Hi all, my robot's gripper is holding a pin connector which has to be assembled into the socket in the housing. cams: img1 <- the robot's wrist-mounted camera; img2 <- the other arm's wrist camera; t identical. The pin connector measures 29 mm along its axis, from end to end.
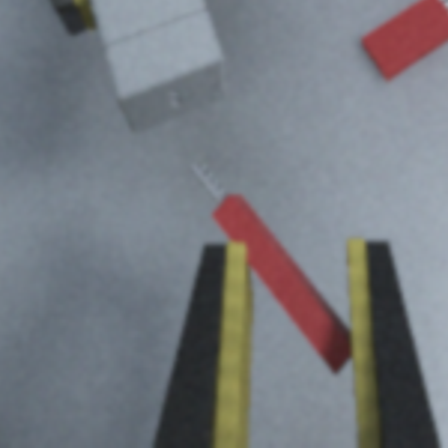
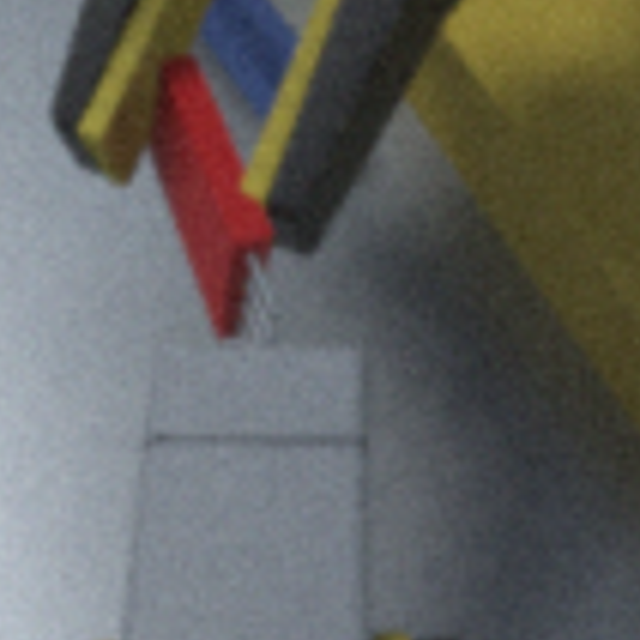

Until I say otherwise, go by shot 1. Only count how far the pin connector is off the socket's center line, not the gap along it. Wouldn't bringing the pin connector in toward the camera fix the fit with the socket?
Yes

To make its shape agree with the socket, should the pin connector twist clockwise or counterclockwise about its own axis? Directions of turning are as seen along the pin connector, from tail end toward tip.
Clockwise

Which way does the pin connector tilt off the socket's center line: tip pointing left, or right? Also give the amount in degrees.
Left, 22 degrees

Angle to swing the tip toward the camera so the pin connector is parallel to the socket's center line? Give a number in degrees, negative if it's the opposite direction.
0
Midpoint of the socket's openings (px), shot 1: (176, 99)
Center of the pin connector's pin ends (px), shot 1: (197, 166)
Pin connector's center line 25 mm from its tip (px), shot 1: (323, 327)
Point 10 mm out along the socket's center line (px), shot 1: (197, 171)
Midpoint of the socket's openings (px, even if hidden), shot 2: (266, 447)
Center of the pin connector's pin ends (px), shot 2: (271, 350)
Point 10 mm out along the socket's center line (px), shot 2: (272, 330)
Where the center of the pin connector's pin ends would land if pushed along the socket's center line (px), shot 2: (265, 459)
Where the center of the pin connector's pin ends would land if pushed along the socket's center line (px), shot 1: (177, 101)

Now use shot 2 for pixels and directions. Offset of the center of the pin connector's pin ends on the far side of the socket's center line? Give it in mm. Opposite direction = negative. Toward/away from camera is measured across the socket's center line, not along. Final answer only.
1

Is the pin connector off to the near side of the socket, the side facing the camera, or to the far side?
far
